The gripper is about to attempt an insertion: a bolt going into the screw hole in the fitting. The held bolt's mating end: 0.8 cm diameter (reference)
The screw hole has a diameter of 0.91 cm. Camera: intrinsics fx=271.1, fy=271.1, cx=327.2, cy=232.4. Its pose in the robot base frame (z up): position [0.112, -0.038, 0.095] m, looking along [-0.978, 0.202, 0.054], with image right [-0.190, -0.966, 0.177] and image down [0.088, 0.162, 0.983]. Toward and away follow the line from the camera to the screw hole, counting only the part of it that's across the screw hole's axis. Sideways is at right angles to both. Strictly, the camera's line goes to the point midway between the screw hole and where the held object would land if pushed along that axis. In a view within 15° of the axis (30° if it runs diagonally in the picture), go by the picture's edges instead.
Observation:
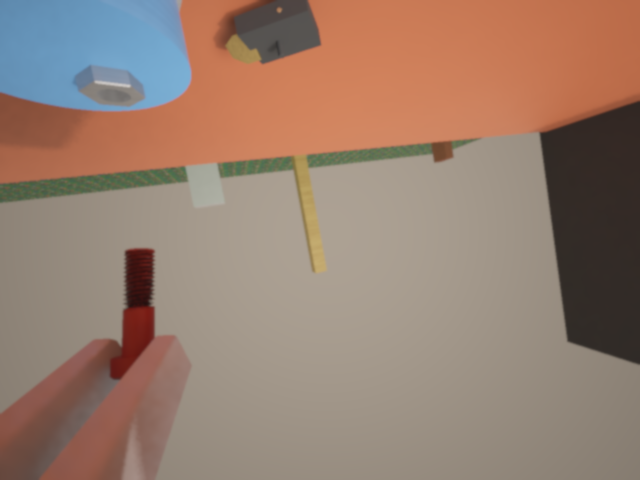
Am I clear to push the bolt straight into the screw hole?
No. Swing the bolt's tail end 10° to the right and 12° away from the viewer, pivoting on its tip. Move the bolt 2 mm to the right and 11 mm away from the viewer. Then slide it straight in.
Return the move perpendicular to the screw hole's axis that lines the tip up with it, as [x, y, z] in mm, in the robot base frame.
[-8.8, 6.2, 0.0]
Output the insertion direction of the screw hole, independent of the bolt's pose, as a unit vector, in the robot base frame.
[0.00, 0.00, -1.00]
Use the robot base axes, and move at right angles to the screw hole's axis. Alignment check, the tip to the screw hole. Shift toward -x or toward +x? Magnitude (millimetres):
9 mm -x
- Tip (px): (140, 250)
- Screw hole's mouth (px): (114, 96)
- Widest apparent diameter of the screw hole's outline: 35 px
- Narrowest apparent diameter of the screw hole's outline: 13 px
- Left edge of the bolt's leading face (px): (124, 250)
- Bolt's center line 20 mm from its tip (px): (139, 318)
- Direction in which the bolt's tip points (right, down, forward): [-0.14, -0.97, 0.22]
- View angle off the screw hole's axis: 65°
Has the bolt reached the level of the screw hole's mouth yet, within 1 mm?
No
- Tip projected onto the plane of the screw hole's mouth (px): (102, 78)
